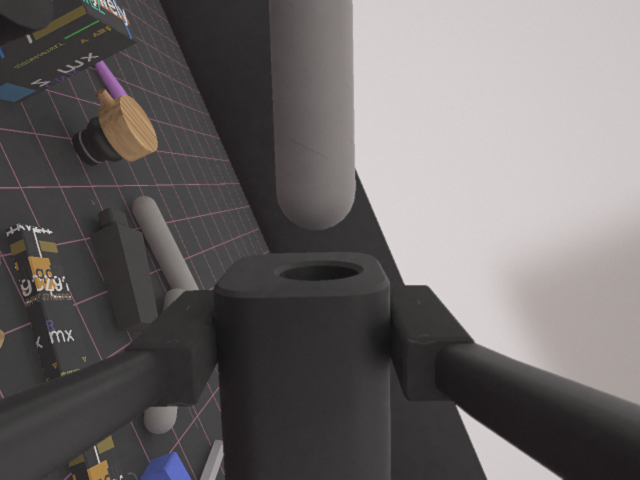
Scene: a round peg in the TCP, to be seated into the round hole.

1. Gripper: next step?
It's lined up and straight, so guide it straight in.
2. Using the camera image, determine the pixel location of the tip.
(316, 229)
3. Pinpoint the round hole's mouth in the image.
(318, 269)
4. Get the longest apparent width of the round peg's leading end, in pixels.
15 px
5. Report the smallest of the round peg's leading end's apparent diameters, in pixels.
2 px
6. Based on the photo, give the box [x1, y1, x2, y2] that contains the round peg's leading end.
[309, 227, 324, 230]
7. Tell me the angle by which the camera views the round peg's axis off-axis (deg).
82°
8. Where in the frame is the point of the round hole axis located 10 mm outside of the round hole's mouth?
(317, 215)
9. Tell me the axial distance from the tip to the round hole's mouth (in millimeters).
7.5 mm
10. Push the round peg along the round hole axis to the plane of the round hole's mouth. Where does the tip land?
(317, 269)
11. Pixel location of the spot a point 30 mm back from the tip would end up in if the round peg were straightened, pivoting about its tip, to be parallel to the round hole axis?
(312, 55)
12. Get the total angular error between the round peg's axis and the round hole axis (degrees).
0°
